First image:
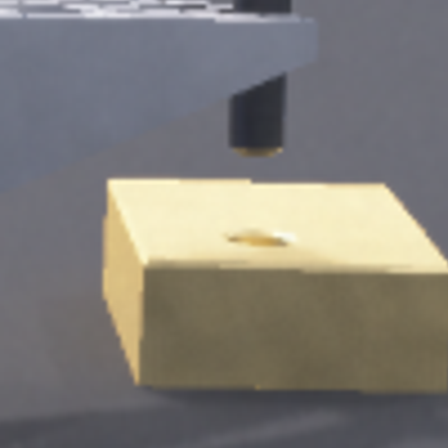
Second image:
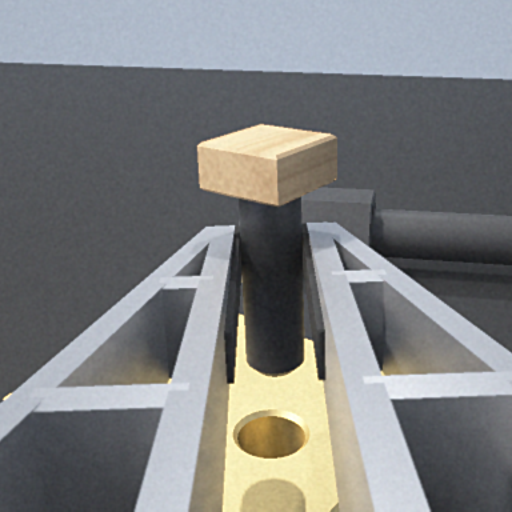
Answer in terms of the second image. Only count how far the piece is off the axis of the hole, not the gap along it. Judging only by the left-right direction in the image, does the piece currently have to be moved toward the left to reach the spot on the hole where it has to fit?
Yes
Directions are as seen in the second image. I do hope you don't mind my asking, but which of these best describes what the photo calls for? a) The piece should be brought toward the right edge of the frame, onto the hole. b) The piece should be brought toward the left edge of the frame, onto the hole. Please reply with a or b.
b
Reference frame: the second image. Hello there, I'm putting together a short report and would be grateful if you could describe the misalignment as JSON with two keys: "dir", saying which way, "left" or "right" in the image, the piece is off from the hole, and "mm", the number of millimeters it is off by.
{"dir": "right", "mm": 0.9}
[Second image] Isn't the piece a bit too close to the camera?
Yes
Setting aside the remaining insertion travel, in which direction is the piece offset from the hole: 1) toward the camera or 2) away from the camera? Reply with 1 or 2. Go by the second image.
1
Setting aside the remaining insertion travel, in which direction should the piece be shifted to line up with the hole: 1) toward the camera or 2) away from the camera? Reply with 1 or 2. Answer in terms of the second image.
2
